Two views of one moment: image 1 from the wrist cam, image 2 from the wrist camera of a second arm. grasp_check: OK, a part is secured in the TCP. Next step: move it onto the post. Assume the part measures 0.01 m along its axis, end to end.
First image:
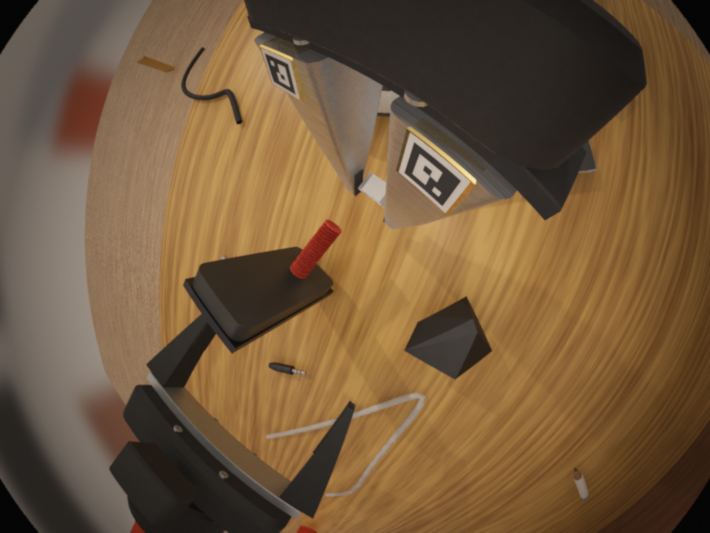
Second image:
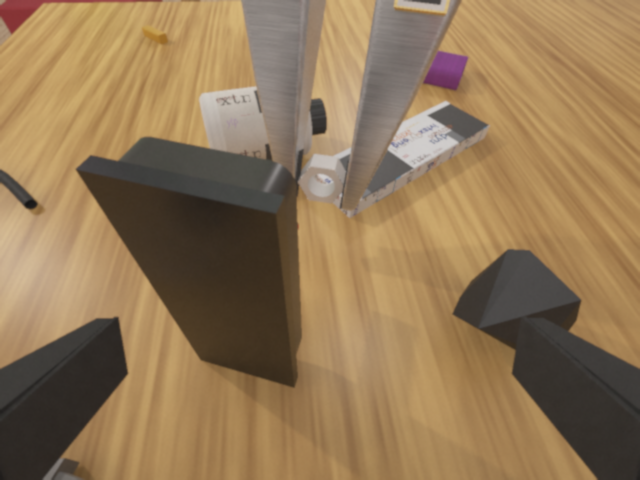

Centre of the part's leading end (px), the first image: (373, 199)
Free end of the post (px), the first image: (333, 225)
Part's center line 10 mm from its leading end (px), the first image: (385, 184)
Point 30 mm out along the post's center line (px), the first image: (368, 183)
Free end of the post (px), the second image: (286, 222)
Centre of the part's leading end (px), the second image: (321, 185)
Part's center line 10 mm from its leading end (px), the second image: (324, 173)
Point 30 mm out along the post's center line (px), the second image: (306, 176)
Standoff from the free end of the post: 26 mm
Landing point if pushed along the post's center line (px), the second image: (304, 226)
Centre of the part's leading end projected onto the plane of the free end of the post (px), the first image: (343, 235)
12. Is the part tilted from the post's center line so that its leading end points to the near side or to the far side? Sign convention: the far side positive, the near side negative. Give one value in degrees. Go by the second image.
-8
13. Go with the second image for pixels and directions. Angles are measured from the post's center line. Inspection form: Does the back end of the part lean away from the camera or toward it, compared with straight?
The back end leans 8° away from the camera.
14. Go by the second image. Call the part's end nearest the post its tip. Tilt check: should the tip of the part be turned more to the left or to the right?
left
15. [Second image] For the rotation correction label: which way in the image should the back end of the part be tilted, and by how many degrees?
Right, 3°
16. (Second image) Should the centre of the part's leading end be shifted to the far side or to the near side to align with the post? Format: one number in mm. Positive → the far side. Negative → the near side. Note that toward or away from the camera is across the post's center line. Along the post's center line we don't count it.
3
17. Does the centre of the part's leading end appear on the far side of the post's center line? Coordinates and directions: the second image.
No
